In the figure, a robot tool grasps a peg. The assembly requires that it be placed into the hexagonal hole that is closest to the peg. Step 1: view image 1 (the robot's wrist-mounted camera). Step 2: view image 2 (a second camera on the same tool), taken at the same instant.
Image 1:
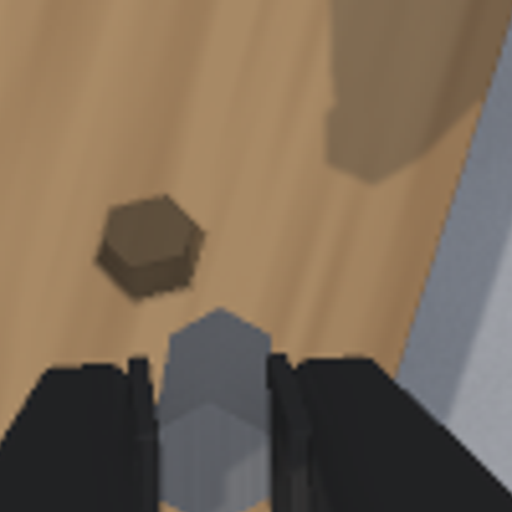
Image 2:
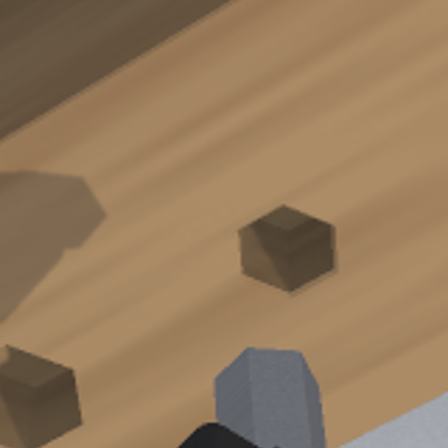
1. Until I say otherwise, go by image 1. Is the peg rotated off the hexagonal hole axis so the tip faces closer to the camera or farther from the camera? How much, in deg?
Farther, 3°
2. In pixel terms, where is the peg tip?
x=221, y=362
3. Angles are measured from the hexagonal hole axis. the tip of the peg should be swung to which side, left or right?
left
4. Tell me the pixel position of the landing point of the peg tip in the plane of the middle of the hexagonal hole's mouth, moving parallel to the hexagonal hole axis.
x=199, y=271
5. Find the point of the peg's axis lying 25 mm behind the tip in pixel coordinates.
x=210, y=460
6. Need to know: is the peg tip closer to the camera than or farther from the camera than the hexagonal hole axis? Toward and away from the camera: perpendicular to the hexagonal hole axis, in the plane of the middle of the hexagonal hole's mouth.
Farther
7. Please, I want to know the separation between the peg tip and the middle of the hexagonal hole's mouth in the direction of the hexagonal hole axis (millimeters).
27.8 mm
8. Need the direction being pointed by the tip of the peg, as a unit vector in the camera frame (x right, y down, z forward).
[0.11, -0.16, 0.98]
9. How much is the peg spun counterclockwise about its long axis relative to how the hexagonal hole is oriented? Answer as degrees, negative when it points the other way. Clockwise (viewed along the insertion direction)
17
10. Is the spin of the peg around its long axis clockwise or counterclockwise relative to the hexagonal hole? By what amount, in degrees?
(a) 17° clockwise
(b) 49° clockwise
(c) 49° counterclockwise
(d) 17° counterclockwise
d
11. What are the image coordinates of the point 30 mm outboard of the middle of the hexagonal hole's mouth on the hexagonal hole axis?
x=167, y=345
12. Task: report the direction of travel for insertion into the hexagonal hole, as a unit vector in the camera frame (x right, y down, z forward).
[0.00, -0.19, 0.98]
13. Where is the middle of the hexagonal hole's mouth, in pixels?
x=151, y=248
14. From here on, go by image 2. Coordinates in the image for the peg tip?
x=266, y=383
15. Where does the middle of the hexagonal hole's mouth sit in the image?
x=286, y=252
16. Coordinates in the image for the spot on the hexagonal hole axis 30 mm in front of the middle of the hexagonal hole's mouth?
x=289, y=438
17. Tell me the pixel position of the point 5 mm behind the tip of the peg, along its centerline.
x=270, y=421
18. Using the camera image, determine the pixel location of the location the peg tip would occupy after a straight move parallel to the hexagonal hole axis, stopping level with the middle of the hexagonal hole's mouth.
x=265, y=214
